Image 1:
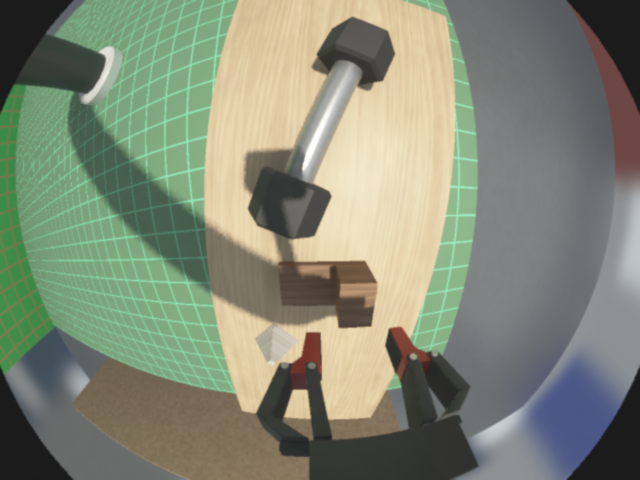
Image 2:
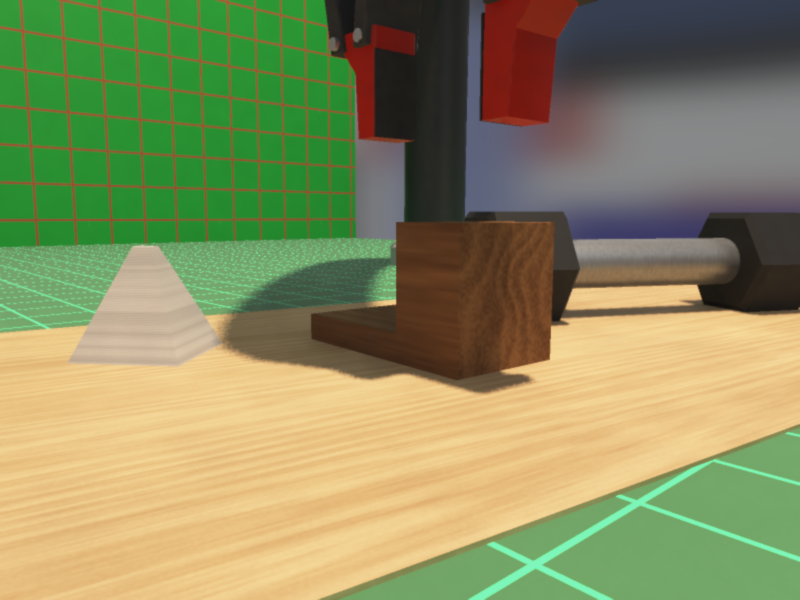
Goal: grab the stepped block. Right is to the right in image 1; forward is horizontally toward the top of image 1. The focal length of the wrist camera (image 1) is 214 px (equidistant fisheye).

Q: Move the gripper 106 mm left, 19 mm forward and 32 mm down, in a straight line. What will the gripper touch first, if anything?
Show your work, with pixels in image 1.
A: Path of the gripper's tip: [354, 339] to [222, 293]
Height above the table: 75 mm to 43 mm
Nothing is in the way.
Answer: Nothing

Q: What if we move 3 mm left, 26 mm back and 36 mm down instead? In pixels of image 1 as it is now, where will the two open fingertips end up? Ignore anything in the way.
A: [316, 334] and [368, 332]

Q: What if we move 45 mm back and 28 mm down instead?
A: [320, 354] and [370, 351]

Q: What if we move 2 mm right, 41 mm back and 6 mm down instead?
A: [323, 369] and [378, 365]

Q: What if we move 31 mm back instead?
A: [320, 368] and [379, 364]

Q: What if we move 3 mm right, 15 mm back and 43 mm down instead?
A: [323, 320] and [374, 318]

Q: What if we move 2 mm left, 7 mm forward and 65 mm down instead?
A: [317, 288] and [367, 287]

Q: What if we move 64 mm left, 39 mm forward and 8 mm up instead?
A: [218, 299] and [294, 302]

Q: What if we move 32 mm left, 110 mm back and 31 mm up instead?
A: [287, 436] and [337, 436]
